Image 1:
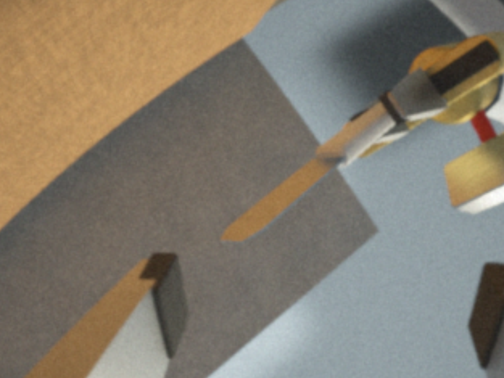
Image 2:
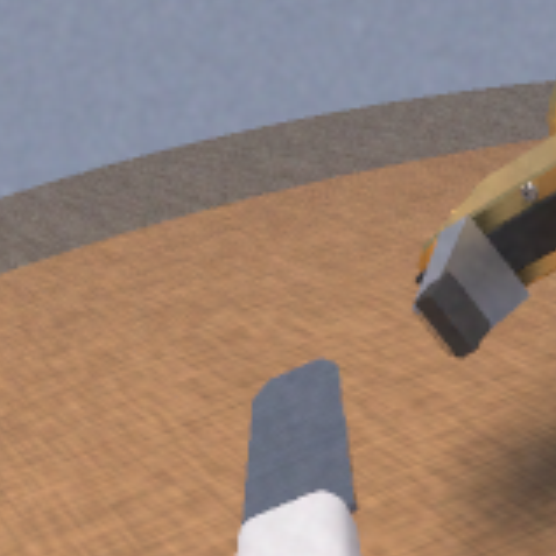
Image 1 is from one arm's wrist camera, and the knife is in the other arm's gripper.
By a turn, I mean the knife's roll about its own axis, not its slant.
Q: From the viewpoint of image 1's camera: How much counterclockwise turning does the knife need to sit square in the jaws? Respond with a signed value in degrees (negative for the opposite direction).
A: 26
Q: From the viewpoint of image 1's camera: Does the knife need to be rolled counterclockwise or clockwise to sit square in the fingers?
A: Counterclockwise
